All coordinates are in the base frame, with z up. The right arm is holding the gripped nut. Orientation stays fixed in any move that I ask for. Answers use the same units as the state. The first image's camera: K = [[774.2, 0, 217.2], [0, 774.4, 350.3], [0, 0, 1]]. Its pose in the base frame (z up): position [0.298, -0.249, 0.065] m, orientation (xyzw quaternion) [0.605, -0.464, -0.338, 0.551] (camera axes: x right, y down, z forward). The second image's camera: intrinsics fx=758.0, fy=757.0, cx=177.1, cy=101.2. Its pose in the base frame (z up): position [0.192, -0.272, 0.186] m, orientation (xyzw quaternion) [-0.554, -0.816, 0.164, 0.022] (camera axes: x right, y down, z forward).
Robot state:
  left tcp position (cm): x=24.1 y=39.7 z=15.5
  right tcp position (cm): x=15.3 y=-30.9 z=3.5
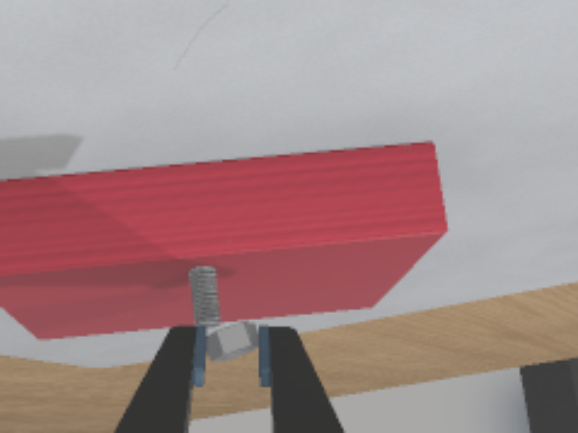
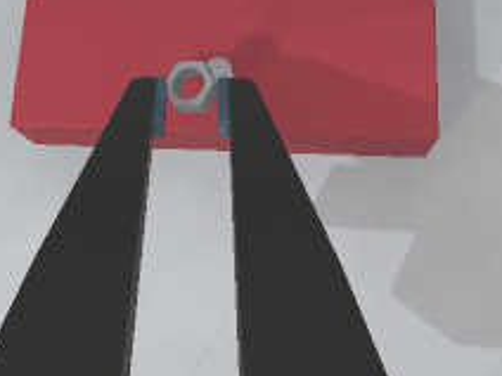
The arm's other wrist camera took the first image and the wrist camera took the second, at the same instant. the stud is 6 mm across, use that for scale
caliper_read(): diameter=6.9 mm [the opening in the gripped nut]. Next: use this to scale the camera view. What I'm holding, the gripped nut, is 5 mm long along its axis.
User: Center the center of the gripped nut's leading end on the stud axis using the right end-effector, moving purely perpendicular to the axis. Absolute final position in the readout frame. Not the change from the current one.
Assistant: x=14.6 y=-30.7 z=3.5
